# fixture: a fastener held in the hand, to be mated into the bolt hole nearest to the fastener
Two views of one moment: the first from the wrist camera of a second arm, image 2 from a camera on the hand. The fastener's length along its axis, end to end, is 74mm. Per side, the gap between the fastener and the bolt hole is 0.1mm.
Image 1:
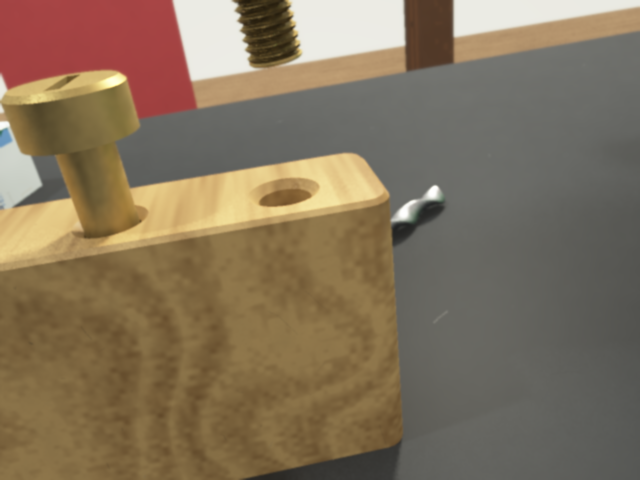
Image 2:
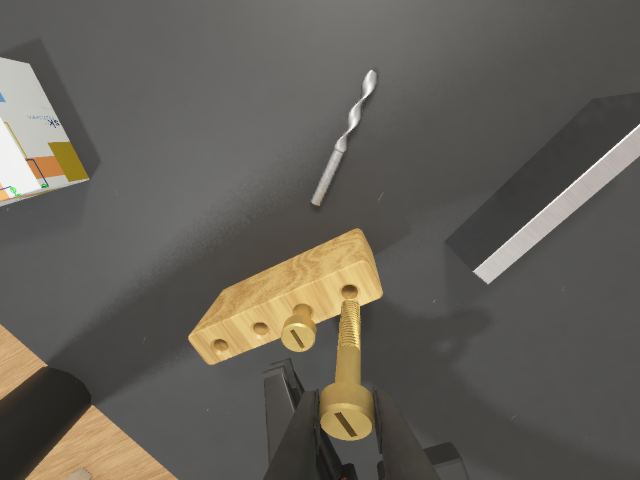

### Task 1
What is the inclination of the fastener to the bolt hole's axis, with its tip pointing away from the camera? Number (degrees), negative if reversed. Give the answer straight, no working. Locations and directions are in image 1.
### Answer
4
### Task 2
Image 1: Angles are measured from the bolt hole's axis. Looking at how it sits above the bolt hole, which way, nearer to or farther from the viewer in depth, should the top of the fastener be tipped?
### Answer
Away from the viewer
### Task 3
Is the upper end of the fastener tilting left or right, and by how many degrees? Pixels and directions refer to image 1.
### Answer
Left, 5 degrees
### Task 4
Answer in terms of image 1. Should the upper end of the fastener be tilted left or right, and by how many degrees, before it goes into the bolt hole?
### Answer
Right, 5 degrees
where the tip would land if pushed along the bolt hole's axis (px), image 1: (293, 178)
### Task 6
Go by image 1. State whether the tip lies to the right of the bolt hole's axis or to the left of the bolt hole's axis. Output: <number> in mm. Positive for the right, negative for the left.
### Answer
3
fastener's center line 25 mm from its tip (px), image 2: (349, 335)
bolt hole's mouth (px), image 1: (283, 191)
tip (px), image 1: (276, 60)
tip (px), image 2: (350, 305)
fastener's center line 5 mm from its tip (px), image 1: (270, 35)
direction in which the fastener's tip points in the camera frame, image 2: [0.12, -0.44, 0.89]
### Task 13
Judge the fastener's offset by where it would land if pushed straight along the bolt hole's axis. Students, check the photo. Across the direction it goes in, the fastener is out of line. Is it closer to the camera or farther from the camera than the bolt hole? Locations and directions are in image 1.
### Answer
Farther
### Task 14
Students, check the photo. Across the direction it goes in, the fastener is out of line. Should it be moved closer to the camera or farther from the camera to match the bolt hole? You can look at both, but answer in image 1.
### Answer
Closer
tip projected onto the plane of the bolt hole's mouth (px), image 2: (349, 284)
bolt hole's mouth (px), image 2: (349, 293)
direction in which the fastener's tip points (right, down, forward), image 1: [0.20, 0.82, 0.54]
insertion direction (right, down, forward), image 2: [0.07, -0.34, 0.94]
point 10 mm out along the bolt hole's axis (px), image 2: (350, 301)
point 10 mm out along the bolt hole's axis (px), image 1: (276, 148)
